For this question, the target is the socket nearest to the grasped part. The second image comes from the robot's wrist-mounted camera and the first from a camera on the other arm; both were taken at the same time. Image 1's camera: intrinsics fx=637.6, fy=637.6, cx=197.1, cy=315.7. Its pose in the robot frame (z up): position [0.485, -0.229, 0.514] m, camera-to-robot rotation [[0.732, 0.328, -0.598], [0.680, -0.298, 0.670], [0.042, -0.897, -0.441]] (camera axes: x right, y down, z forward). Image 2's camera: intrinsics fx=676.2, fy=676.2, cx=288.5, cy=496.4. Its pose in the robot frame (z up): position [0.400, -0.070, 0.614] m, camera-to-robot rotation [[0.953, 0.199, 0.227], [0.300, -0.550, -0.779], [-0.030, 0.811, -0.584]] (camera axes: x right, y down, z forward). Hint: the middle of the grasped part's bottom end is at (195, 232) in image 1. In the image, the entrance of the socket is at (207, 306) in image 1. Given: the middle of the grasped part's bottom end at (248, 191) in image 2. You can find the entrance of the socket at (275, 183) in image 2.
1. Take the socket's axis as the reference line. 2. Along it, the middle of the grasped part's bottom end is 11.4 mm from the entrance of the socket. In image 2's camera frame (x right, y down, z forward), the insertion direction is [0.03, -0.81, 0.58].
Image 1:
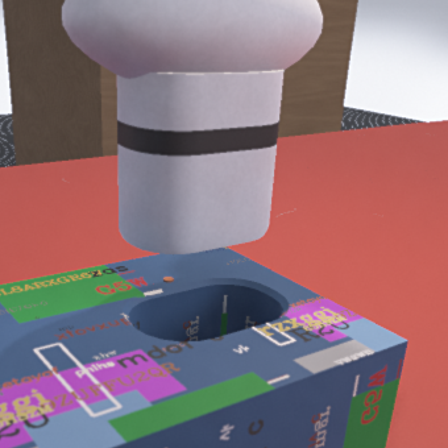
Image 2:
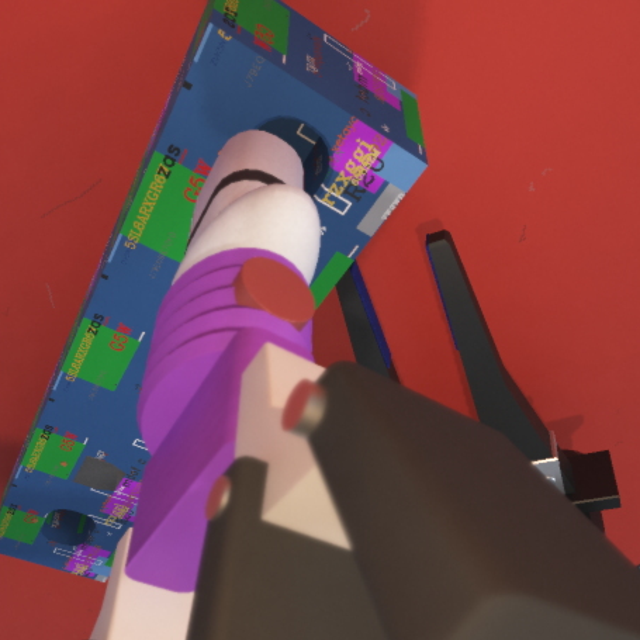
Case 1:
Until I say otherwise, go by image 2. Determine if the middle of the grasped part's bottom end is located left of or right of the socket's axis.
left
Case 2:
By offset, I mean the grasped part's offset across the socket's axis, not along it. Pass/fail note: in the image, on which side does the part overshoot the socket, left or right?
Left
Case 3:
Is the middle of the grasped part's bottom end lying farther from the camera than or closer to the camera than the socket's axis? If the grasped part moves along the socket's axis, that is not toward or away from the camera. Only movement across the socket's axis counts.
closer
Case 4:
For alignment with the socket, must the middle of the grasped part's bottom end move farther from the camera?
yes
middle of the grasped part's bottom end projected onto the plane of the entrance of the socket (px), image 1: (192, 291)
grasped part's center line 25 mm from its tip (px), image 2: (239, 262)
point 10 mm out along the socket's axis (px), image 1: (210, 253)
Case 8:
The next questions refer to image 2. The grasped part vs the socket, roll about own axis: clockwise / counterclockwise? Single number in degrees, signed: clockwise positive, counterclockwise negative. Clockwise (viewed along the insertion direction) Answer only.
0
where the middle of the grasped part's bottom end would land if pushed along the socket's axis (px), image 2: (251, 163)
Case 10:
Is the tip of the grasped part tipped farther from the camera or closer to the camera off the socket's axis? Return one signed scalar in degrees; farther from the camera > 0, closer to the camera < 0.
0
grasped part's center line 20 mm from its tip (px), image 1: (199, 116)
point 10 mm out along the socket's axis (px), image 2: (273, 208)
